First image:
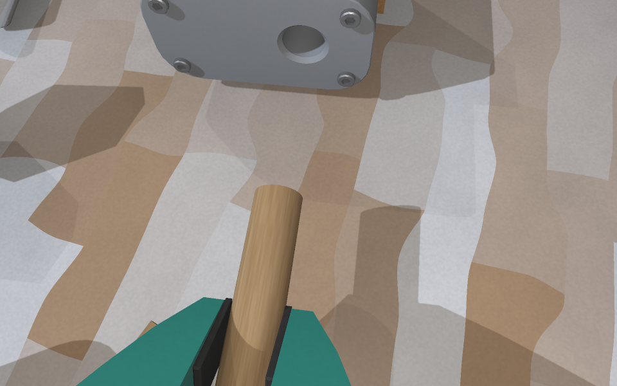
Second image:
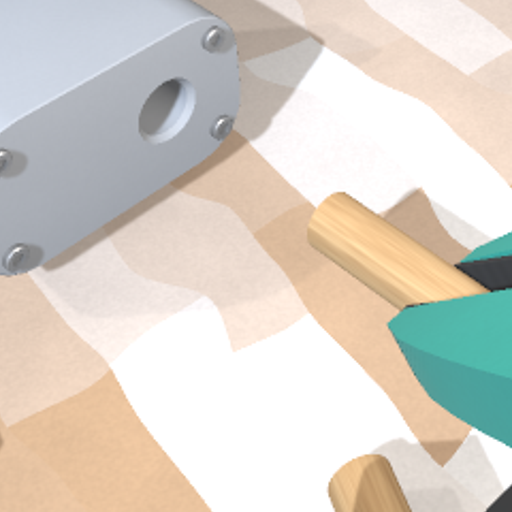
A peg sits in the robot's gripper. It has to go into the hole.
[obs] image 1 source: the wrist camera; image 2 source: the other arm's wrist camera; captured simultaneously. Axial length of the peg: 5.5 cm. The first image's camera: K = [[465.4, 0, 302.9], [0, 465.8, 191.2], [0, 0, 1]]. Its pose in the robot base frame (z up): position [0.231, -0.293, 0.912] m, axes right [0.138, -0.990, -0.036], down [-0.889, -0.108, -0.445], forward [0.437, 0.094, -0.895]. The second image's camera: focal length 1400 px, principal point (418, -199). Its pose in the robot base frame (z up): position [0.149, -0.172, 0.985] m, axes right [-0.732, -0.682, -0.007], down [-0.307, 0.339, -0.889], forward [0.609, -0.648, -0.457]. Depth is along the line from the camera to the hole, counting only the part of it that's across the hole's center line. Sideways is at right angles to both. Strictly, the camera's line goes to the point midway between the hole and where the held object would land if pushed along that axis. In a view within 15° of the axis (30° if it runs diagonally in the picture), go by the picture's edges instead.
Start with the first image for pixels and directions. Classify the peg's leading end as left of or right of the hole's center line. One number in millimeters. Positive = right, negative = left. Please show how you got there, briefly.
Tip at (278, 195), hole at (302, 45)
Gap along the axis ≈ 38.7 mm
Pushed straight in, it lands at (306, 44)
Its miss has a component of 3.0 px right
Scale that way ≈ 4.36 px/mm
Offset = 3.0 / 4.36 = 0.7 mm
Final answer: 0.7
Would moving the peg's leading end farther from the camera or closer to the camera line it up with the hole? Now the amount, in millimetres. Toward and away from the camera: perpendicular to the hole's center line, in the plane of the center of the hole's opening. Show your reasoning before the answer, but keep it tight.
The first image: tip at (278, 195), hole at (302, 45)
The second image: tip at (329, 219), hole at (167, 110)
Let g be the gap along the axis, d the offset away from the first image's camera, and s the offset to the right in the first image
s ≈ 0.7 mm
In the first image it looks 28.1 mm out along the axis: 0.73 g + 0.68 d = 28.1
In the second image it looks -0.7 mm across the axis (down is positive): 0.7 d - 0.72 s = -0.7
Solving: g = 38.8 mm, d = -0.3 mm
Final answer: 0.3 mm farther
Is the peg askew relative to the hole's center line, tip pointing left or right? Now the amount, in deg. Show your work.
Tip at (278, 195)
30 mm back along its center line: (249, 358)
If it were straight, that would be at (249, 358)
The difference has a component of 0.0 px right
At about 6.07 px/mm, that's 0.0 / 6.07 = 0.0 mm
Its back end leans asin(0.0 / 30) = 0° that way
Final answer: 0°
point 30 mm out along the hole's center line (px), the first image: (282, 157)
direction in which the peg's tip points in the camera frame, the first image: [0.14, -0.89, 0.44]
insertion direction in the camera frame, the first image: [0.14, -0.89, 0.44]
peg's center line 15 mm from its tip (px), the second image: (400, 269)
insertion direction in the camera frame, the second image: [-0.73, -0.31, 0.61]
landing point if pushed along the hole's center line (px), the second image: (170, 107)
